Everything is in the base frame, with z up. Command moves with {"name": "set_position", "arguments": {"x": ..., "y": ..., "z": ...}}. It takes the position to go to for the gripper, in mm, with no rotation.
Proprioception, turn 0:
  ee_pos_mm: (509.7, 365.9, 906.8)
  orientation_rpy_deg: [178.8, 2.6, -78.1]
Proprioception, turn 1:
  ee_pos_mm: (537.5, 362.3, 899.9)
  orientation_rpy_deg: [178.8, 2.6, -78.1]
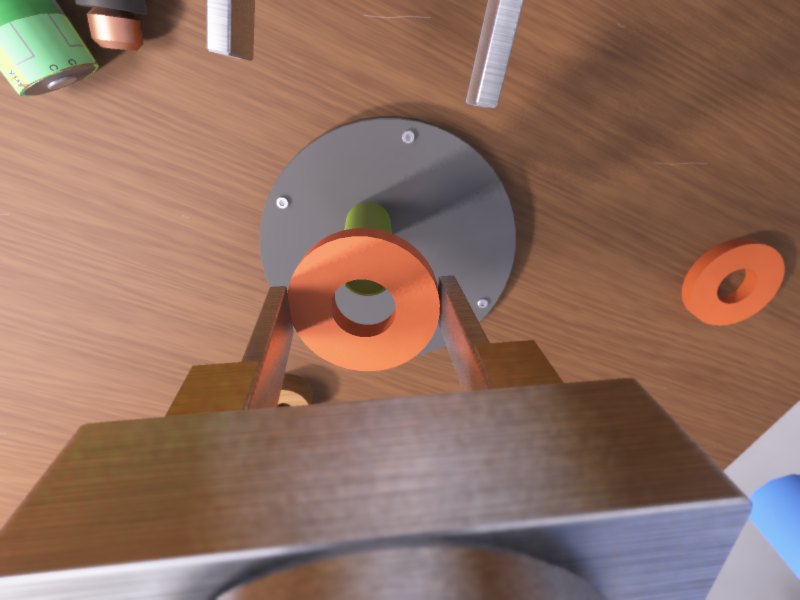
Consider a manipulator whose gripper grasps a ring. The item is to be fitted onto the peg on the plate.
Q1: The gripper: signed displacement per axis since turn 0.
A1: (27.8, -3.6, -6.9)
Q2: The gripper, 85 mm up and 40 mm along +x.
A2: {"name": "set_position", "arguments": {"x": 577.5, "y": 362.3, "z": 984.9}}
